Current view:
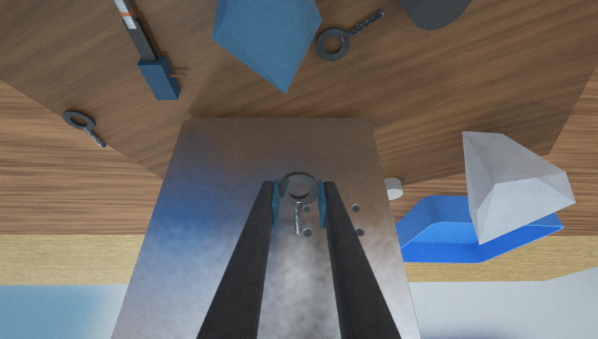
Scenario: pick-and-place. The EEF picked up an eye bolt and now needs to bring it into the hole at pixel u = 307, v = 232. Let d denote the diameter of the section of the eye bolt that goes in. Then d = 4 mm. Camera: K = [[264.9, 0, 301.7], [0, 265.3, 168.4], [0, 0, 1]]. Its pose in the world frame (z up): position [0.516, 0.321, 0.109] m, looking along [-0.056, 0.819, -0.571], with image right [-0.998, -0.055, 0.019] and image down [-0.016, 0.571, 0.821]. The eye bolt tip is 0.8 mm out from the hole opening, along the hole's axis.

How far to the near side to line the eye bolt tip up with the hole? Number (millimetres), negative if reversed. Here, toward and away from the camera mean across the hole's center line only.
0
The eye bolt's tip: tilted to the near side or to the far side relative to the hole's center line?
near side
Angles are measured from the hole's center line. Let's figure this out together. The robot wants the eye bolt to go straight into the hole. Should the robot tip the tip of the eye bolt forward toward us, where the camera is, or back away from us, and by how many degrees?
Back away from us, 20 degrees.
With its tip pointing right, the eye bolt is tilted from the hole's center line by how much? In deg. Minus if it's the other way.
1
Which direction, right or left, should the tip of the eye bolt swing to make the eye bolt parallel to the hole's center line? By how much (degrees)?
left, 1 degree
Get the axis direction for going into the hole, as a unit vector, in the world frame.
[-0.03, 1.00, 0.00]
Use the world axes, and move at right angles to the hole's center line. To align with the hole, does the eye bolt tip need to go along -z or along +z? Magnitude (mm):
0 mm
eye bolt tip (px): (298, 232)
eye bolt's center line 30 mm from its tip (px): (299, 183)
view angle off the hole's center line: 21 degrees
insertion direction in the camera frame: [-0.02, 0.57, 0.82]
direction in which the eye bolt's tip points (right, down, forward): [-0.02, 0.82, 0.57]
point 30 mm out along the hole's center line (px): (311, 204)
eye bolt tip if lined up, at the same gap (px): (308, 231)
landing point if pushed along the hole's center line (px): (298, 232)
